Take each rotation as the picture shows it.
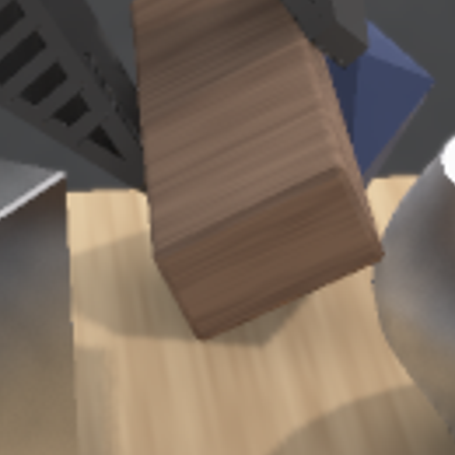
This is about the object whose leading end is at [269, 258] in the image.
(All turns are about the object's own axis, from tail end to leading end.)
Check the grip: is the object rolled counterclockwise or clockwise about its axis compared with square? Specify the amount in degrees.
15 degrees clockwise
